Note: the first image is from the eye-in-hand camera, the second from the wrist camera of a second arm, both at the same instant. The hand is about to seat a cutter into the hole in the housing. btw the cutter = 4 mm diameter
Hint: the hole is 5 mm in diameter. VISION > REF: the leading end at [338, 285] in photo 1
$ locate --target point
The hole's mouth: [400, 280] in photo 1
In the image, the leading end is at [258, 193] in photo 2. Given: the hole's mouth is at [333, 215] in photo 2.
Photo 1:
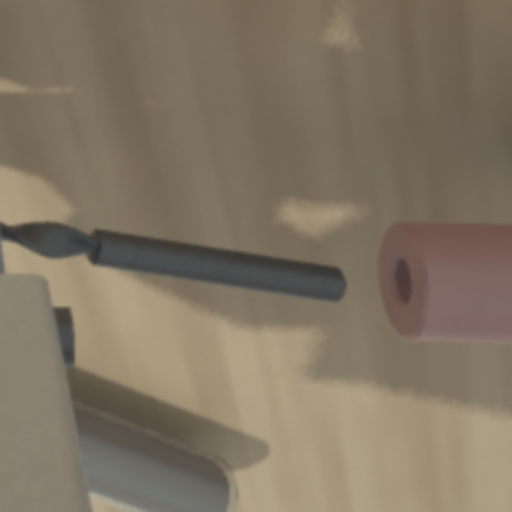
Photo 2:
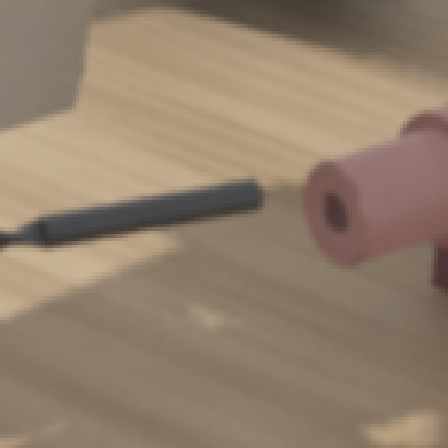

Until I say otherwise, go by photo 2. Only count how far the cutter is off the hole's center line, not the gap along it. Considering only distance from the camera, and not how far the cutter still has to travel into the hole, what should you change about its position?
Move it closer to the camera
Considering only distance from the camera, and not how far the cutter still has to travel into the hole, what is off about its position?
It is too far from the camera
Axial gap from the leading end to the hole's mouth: 8.8 mm
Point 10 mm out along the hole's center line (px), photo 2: [268, 237]
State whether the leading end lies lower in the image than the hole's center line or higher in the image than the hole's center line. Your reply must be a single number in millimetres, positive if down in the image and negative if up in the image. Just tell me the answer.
-5.1
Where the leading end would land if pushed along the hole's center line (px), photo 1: [420, 287]
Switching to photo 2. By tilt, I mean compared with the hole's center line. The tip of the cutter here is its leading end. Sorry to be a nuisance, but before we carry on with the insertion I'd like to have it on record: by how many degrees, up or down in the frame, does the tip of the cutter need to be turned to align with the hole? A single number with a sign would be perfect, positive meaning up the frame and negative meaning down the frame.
+7°
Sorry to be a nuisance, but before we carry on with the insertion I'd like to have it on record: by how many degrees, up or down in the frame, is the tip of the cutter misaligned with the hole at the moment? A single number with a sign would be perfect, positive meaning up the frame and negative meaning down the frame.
-7°
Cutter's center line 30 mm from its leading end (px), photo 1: [74, 243]
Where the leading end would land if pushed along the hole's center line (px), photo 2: [316, 175]
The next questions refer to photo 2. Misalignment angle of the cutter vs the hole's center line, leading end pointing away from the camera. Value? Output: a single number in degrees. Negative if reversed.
-10
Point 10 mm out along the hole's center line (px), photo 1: [310, 278]
